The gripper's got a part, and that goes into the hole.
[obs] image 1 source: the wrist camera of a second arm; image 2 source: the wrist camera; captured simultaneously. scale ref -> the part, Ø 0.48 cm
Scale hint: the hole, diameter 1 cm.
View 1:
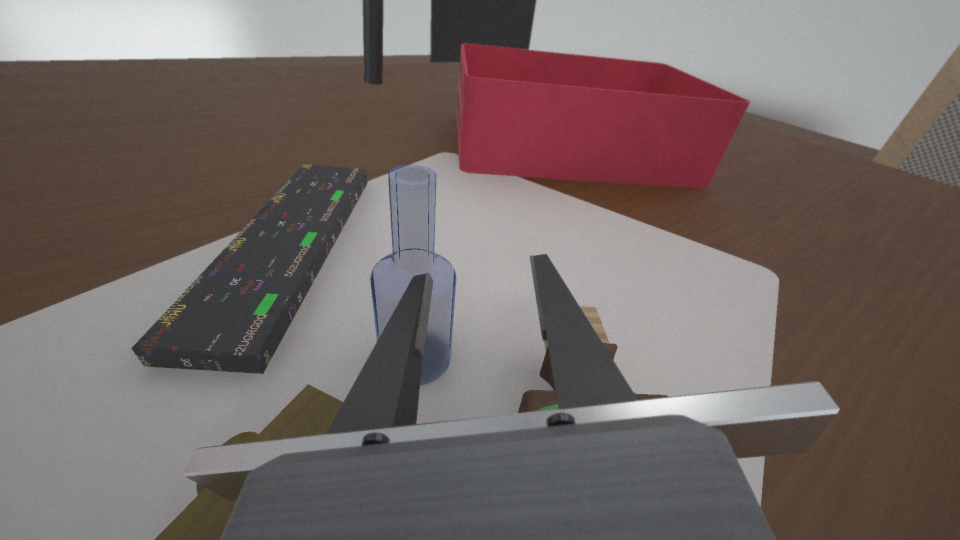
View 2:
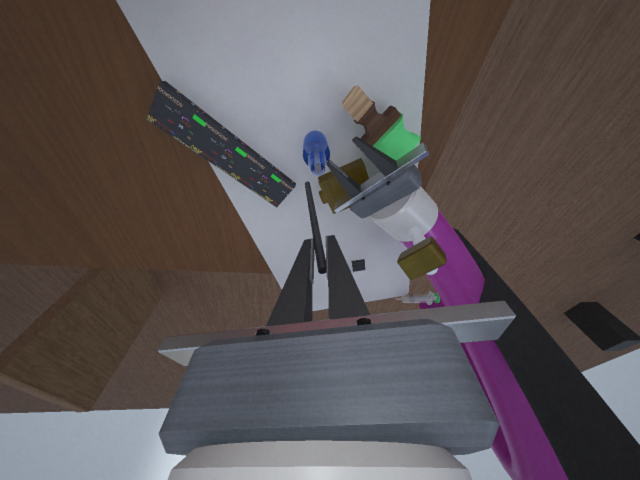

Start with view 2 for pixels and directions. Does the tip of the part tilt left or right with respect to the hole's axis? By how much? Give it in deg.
Left, 4°
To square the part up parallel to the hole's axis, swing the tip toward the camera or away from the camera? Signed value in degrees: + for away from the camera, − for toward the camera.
-2
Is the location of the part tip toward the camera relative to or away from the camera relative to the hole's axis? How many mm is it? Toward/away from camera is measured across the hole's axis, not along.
Away, 4.8 mm
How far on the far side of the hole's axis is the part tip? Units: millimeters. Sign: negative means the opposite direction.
4.8
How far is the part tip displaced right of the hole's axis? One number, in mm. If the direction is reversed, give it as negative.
-10.5
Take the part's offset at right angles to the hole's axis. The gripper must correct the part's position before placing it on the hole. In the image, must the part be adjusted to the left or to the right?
To the right
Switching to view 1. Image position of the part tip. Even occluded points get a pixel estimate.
(373, 81)
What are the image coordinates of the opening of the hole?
(412, 174)
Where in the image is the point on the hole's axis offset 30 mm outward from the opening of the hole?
(410, 61)
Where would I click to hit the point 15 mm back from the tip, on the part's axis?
(373, 16)
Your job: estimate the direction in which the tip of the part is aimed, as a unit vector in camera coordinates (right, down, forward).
[-0.17, 0.76, 0.62]
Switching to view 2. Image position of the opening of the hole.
(317, 168)
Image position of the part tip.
(307, 183)
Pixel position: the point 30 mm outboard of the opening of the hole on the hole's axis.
(319, 181)
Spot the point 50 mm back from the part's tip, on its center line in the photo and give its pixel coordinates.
(312, 211)
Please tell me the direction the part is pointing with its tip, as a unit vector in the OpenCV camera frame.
[-0.12, -0.60, 0.79]
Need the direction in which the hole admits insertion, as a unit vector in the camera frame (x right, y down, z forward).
[-0.05, -0.64, 0.77]
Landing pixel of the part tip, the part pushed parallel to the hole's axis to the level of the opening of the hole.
(307, 173)
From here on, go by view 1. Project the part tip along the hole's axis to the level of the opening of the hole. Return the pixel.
(379, 165)
